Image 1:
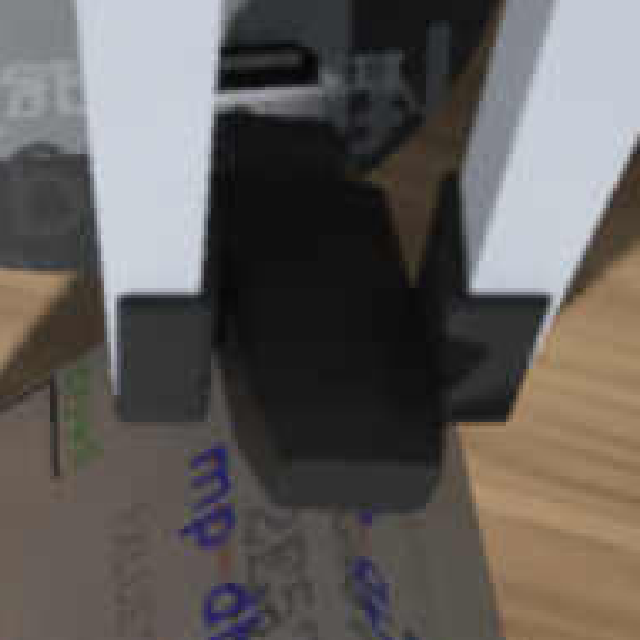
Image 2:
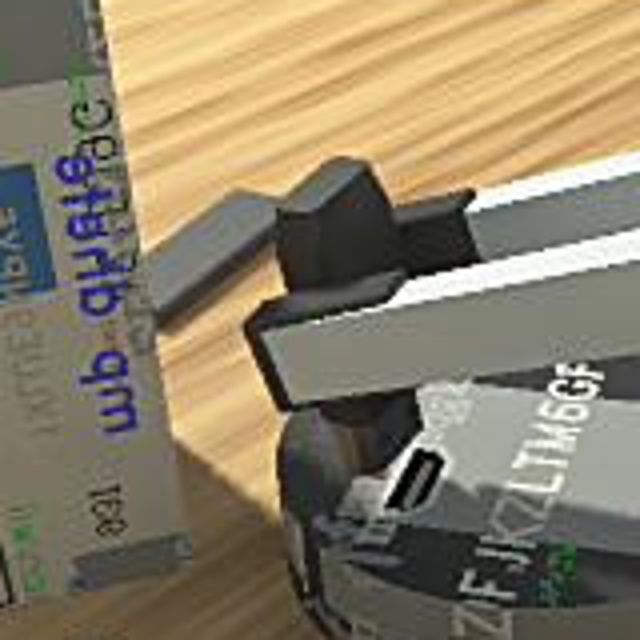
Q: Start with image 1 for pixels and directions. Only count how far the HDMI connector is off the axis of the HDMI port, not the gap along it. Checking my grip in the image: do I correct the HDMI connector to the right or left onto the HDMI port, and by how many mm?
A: Left, 2 mm
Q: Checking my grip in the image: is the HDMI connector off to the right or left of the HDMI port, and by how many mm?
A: Right, 2 mm
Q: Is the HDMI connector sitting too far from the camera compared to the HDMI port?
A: Yes
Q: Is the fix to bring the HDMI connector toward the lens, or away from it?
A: Toward the lens, 3 mm.
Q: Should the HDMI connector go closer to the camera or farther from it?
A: Closer
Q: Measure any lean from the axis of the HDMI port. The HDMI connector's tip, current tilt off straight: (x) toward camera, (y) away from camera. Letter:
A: x
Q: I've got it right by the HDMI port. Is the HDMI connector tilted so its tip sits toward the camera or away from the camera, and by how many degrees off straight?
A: Tip toward the camera, 8°
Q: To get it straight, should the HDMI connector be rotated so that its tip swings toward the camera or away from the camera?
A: Away from the camera
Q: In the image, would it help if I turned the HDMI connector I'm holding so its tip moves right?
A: Yes
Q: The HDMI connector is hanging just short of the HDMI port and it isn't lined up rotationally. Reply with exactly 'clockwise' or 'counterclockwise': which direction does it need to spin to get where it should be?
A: counterclockwise
